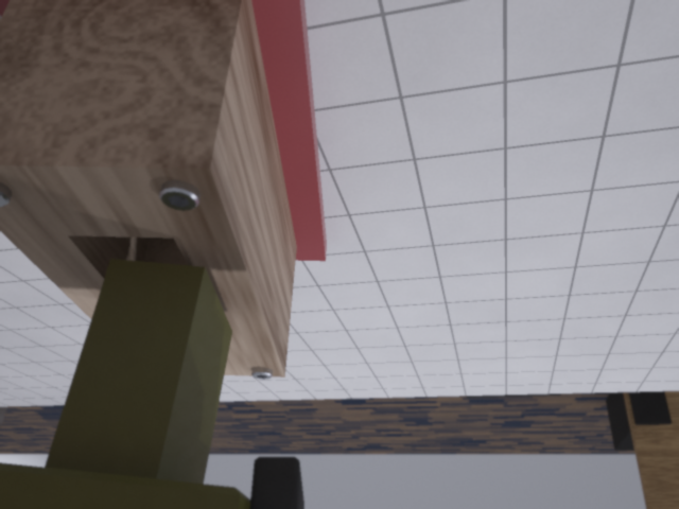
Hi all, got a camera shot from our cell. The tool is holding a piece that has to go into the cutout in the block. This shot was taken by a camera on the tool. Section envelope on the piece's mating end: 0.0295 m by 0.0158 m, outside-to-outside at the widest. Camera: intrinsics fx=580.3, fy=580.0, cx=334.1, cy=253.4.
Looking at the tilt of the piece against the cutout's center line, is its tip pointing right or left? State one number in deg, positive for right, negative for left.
3
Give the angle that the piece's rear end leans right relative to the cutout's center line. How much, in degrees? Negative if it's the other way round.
-3
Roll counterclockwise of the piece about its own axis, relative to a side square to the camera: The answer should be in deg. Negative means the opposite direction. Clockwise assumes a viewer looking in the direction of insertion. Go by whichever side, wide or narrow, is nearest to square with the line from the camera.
18
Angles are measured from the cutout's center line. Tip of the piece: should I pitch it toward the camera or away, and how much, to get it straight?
Away, 2°
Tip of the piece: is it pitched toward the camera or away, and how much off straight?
Toward, 2°
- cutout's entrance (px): (149, 279)
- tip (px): (178, 299)
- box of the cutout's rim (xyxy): [67, 235, 214, 314]
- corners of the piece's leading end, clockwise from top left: (110, 258), (204, 266), (232, 331), (158, 324)
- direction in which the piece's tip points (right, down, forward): [0.10, -0.88, 0.47]
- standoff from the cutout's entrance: 3.5 mm
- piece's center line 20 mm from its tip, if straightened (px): (158, 406)
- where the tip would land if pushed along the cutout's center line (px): (182, 282)
